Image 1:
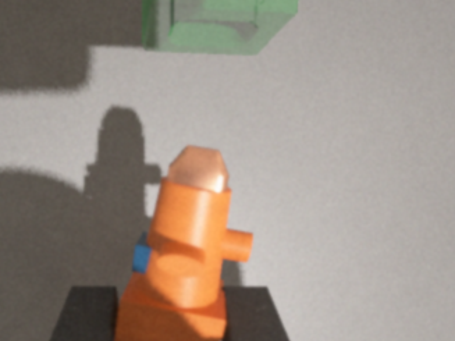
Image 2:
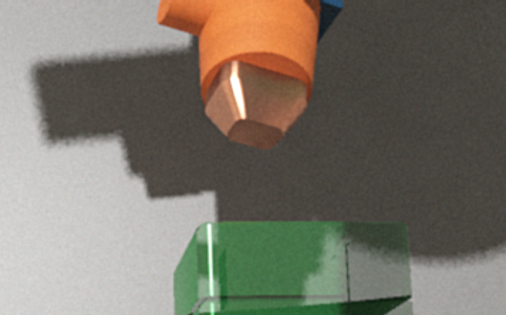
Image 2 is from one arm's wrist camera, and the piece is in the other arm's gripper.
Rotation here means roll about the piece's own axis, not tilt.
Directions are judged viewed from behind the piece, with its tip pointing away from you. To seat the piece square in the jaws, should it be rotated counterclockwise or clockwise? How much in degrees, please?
6.1° clockwise

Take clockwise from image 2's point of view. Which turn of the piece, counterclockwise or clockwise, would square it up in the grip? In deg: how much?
6.1° counterclockwise

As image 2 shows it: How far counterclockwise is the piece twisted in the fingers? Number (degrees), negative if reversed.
-6.1
